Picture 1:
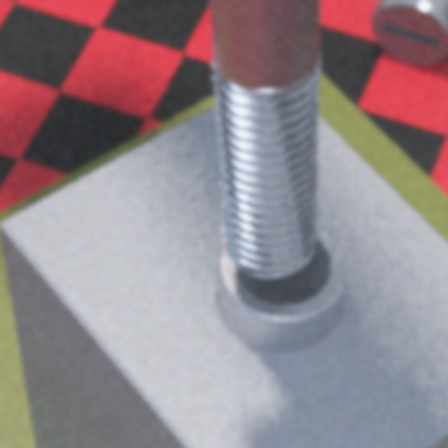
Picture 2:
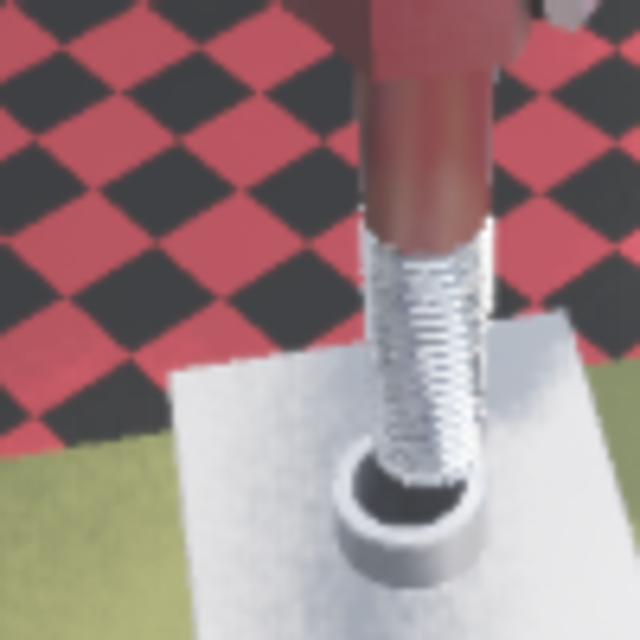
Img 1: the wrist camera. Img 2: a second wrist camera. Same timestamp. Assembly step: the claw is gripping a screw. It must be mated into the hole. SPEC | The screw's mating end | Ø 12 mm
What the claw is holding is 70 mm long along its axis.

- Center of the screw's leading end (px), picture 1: [270, 242]
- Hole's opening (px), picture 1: [283, 265]
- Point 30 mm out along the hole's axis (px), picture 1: [297, 114]
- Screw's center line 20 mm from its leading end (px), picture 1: [267, 140]
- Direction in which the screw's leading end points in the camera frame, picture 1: [-0.01, 0.57, 0.82]
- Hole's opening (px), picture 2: [409, 481]
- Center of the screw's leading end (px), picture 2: [427, 443]
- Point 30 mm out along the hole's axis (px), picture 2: [389, 287]
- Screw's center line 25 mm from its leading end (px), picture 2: [426, 282]
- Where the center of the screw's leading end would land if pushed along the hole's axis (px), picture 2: [430, 481]
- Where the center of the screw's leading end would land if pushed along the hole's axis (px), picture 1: [267, 271]
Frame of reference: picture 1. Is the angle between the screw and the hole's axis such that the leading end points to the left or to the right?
Right
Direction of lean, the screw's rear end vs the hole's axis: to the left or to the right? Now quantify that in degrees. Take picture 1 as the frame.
3.4° left
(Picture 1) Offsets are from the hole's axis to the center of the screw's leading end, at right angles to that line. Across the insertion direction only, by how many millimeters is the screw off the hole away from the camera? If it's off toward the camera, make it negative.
-1 mm
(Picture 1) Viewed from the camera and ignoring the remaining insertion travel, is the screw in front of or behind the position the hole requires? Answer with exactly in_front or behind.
in_front
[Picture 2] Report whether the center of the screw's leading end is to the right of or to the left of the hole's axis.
Right
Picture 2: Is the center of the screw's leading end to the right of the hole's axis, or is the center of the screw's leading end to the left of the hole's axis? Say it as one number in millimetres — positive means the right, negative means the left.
2
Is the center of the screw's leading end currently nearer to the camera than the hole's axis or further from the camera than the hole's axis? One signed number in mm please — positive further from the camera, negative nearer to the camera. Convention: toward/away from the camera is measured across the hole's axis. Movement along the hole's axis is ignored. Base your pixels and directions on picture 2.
0
